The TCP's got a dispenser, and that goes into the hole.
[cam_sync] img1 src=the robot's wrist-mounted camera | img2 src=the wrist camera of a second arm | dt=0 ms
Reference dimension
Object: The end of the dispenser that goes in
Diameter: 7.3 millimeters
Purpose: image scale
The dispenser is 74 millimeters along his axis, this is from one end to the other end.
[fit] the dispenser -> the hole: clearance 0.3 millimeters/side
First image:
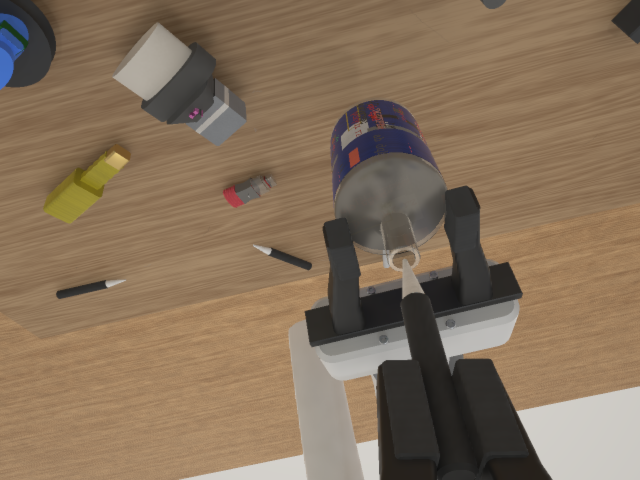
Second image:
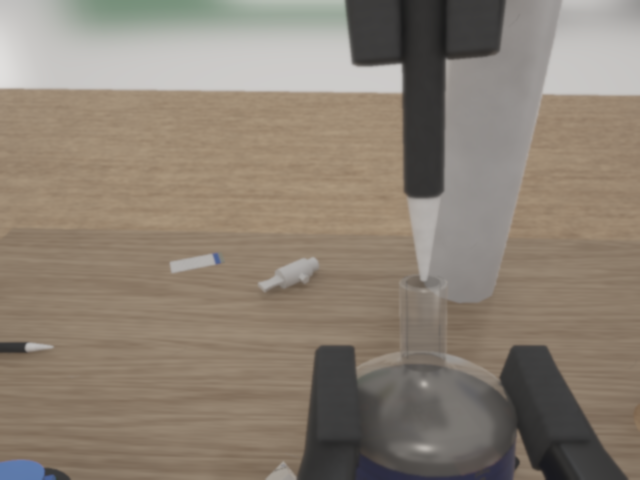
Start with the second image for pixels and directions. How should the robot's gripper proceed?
It's lined up and straight, so guide it straight in.
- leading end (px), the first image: (404,260)
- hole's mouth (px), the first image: (404,259)
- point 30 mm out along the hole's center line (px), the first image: (420,323)
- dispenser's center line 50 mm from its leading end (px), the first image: (435,383)
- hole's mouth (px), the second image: (423,281)
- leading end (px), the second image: (423,279)
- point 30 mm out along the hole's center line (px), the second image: (423,152)
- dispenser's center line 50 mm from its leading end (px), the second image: (423,49)
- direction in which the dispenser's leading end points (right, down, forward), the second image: [0.07, 0.95, 0.30]
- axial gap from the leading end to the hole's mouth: 0.5 mm
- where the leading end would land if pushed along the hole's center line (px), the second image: (423,281)
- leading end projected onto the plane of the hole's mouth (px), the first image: (404,259)
